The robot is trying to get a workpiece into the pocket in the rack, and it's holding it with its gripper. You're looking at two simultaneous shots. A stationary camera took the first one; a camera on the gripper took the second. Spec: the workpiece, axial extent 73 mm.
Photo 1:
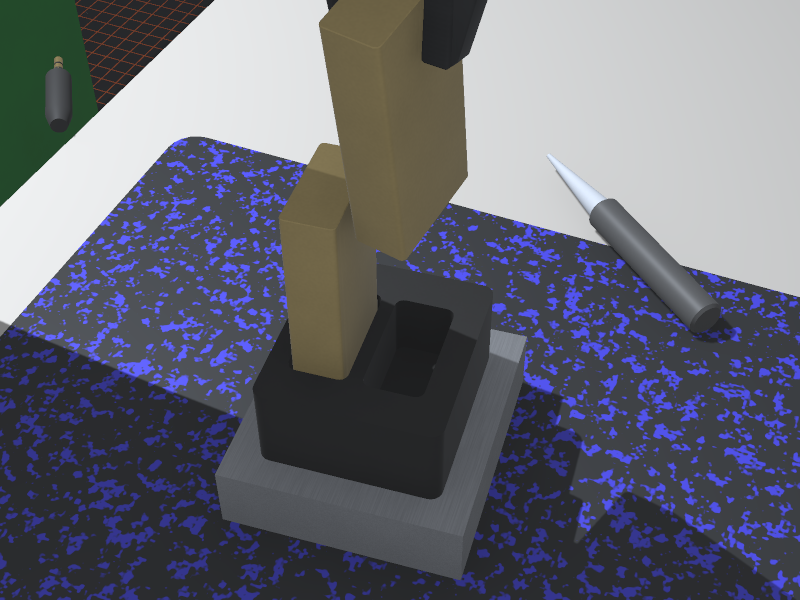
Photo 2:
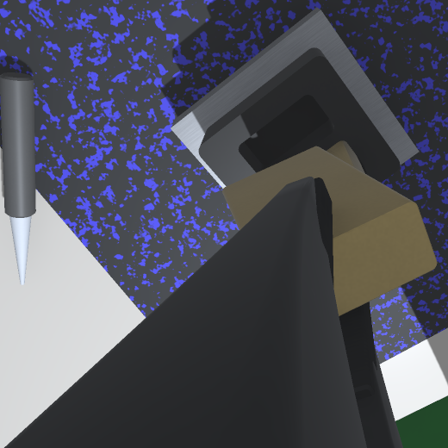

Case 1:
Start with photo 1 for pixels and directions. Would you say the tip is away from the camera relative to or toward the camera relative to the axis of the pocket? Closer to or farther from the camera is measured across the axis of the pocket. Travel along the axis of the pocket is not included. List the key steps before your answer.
Photo 1: tip at (412, 206), pocket at (409, 346)
Photo 2: tip at (280, 188), pocket at (286, 138)
Let g be the gap along the axis, d the offset away from photo 1's camera, and s the offset to the right in photo 1
s ≈ 0.7 mm
In photo 1 it looks 35.5 mm out along the axis: 0.68 g + 0.73 d = 35.5
In photo 2 it looks -3.5 mm across the axis (right is positive): -0.66 d - 0.75 s = -3.5
Solving: g = 47.4 mm, d = 4.5 mm
Final answer: away
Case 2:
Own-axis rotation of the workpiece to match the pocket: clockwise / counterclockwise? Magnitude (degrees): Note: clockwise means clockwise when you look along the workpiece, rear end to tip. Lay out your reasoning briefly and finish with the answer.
Across its tip, its midline runs from (387, 195) to (437, 217)
Matched to the pocket, that would run from (384, 200) to (441, 211)
So it's rolled about 16° clockwise
Final answer: counterclockwise, 16°
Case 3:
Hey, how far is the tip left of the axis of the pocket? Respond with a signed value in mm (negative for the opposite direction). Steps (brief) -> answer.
Tip at (412, 206), pocket at (409, 346)
Gap along the axis ≈ 47.3 mm
Pushed straight in, it lands at (412, 335)
Its miss has a component of 2.5 px right
Scale that way ≈ 3.6 px/mm
Offset = 2.5 / 3.6 = 0.7 mm
Final answer: -0.7
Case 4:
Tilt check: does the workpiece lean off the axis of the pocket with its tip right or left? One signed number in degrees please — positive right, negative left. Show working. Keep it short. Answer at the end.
Tip at (412, 206)
50 mm back along its center line: (397, 66)
If it were straight, that would be at (413, 36)
The difference has a component of 15.4 px left
At about 4.5 px/mm, that's 15.4 / 4.5 = 3.4 mm
Its rear end leans asin(3.4 / 50) = 4° that way, so its tip points right
Final answer: +4
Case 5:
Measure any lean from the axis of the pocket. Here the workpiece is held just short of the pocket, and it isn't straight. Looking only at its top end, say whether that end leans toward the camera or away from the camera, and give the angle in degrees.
Toward the camera, 11°
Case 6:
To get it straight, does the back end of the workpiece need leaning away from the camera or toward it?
Away from the camera
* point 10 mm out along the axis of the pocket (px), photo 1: (409, 321)
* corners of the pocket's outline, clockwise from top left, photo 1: (397, 298), (456, 310), (422, 399), (360, 384)
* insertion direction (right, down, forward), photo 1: [0.00, 0.71, 0.71]
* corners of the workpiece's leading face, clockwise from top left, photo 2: (220, 188), (318, 144), (336, 188), (241, 232)
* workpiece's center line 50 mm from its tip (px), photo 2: (322, 236)
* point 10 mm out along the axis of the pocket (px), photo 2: (287, 145)
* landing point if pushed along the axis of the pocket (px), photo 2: (277, 146)
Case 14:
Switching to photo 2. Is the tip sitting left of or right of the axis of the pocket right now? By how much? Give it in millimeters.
left, 3.2 mm
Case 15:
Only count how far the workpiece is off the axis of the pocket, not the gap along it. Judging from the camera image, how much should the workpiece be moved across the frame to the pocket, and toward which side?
3.2 mm toward the right
